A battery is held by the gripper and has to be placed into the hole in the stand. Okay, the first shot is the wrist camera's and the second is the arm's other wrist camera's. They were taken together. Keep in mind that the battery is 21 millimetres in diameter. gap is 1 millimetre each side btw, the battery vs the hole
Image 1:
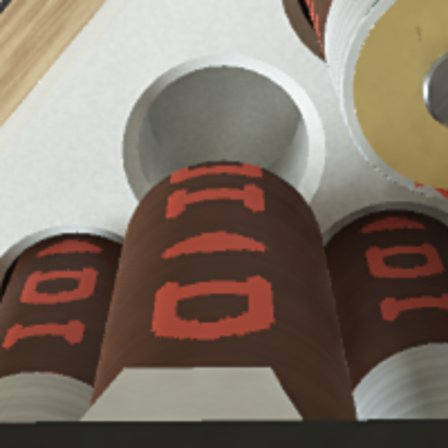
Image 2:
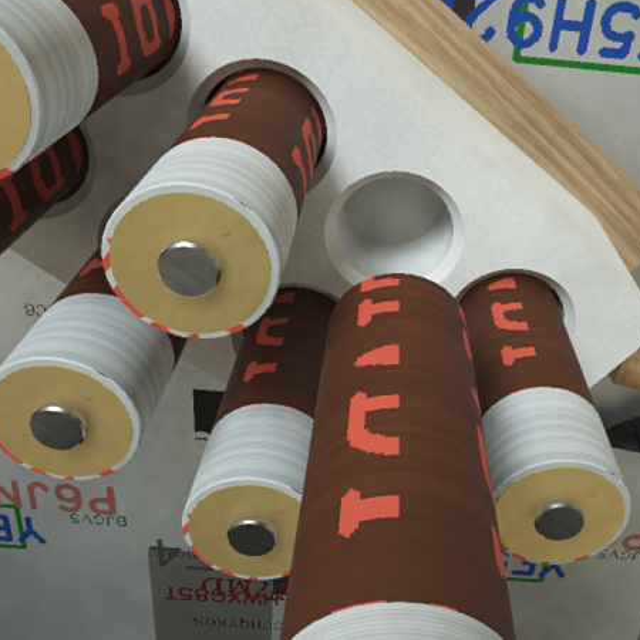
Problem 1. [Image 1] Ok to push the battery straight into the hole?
Yes. It's lined up and straight, so guide it straight in.
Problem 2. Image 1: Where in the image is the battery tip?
[223, 252]
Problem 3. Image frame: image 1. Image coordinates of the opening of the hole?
[223, 153]
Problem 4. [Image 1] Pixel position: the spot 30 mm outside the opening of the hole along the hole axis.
[223, 246]
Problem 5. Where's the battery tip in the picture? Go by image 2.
[397, 332]
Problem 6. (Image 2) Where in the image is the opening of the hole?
[394, 236]
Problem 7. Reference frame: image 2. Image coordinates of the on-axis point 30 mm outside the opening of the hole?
[393, 321]
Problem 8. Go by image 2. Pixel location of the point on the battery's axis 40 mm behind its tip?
[397, 550]
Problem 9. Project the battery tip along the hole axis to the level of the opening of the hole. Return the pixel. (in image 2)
[397, 236]
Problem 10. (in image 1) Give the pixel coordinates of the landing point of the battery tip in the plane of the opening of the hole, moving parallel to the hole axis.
[223, 149]
